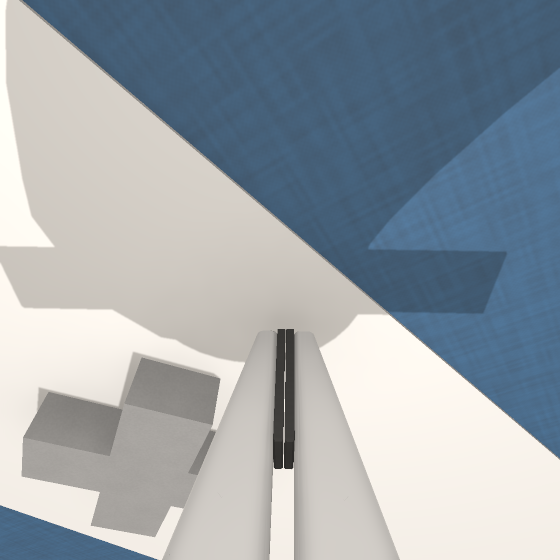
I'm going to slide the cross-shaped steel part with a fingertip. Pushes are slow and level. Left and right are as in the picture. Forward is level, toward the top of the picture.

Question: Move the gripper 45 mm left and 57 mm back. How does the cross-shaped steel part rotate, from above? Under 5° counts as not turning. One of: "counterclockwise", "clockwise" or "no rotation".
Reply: no rotation

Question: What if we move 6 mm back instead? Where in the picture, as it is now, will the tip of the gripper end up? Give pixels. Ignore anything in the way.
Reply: (285, 357)

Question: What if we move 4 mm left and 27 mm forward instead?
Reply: (271, 269)

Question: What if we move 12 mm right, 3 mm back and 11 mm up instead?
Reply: (325, 380)
